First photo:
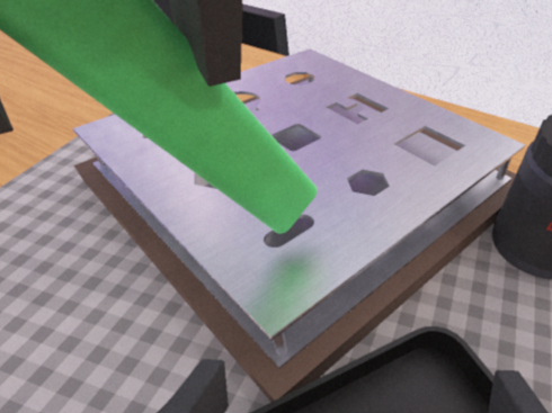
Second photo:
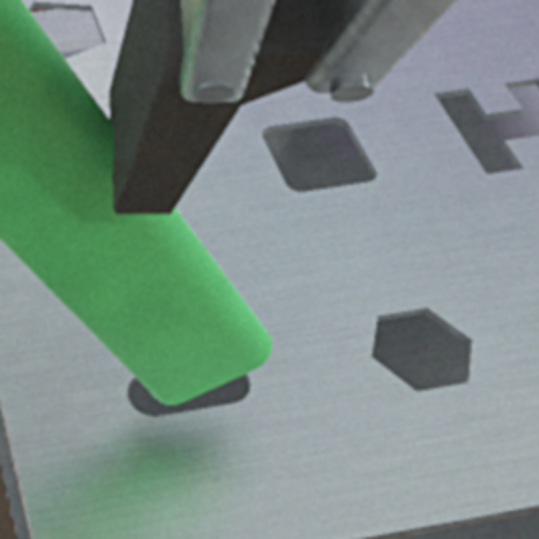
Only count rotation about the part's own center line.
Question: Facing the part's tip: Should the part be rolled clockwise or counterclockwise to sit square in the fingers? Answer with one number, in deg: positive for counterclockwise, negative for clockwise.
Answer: 11
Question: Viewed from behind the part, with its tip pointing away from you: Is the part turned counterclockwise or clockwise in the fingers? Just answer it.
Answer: counterclockwise
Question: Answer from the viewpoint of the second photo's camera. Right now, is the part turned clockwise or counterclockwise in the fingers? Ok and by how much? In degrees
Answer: counterclockwise, 11°
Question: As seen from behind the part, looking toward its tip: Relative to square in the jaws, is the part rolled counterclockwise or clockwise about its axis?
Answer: counterclockwise
